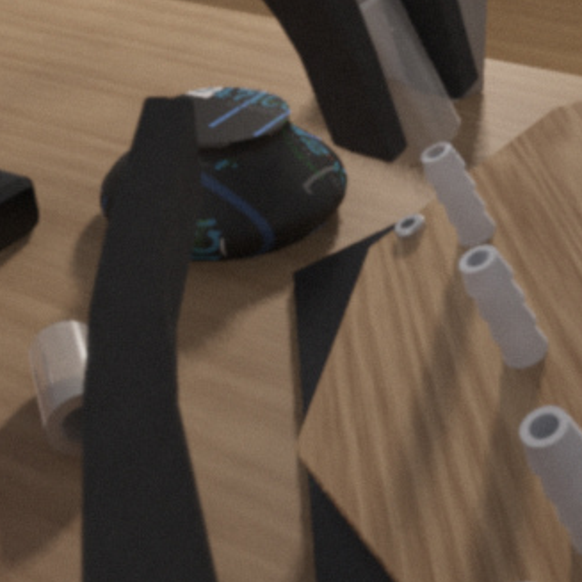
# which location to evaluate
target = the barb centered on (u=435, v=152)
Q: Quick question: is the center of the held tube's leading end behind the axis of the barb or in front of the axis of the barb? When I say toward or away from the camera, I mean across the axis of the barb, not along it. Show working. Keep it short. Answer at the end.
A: Leading end at [421, 140], barb at [435, 152]
Gap along the axis ≈ 16.7 mm
Pushed straight on, it lands at [462, 219]
Its miss has a component of 72.2 px toward the viewer
Scale that way ≈ 2.74 px/mm
Offset = 72.2 / 2.74 = 26.4 mm
Answer: In front
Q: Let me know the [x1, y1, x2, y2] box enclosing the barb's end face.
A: [420, 142, 450, 162]
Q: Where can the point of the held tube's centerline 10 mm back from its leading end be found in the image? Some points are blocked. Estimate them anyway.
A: [393, 88]
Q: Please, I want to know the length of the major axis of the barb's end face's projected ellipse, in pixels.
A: 32
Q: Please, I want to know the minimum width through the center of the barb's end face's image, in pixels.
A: 15
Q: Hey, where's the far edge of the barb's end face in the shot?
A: [432, 145]
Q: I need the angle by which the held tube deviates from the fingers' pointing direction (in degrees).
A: 12
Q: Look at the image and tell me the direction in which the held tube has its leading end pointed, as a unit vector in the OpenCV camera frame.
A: [0.43, 0.79, 0.44]
